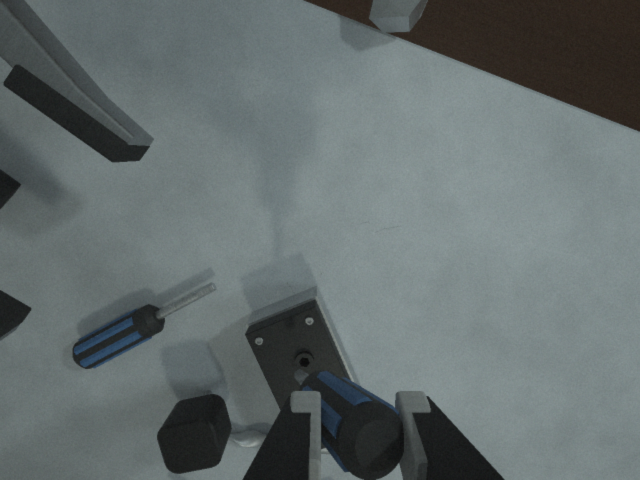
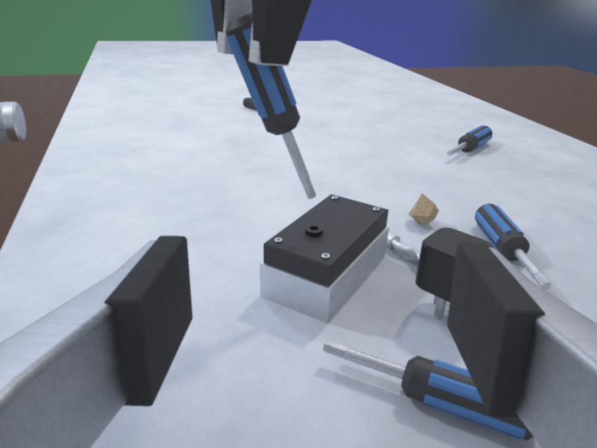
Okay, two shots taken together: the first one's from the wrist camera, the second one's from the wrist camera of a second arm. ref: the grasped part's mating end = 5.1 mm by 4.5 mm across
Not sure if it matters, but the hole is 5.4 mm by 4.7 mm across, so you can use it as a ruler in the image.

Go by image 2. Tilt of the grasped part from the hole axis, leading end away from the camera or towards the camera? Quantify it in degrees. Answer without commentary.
1.0° towards

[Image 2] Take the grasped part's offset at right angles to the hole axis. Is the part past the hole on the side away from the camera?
No

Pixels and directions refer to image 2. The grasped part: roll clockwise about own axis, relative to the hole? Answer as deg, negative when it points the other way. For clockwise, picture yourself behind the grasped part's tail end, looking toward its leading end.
22.7

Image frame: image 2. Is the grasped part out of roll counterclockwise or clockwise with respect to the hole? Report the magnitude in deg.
22.7° clockwise

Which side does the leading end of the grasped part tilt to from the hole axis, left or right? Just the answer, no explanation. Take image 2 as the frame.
right

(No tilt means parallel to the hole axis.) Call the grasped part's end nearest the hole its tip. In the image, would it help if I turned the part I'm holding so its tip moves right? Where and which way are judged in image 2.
No
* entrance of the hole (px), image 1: (304, 362)
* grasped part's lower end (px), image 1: (299, 374)
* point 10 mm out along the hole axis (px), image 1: (303, 372)
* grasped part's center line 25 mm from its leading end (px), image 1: (312, 387)
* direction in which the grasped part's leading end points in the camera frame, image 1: [-0.26, 0.15, 0.96]
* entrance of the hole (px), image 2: (314, 228)
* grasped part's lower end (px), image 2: (312, 196)
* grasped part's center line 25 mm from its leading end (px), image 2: (293, 151)
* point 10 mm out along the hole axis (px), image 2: (315, 210)
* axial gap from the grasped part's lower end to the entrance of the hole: 19.3 mm
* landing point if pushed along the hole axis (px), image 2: (310, 231)
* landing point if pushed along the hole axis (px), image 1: (301, 355)
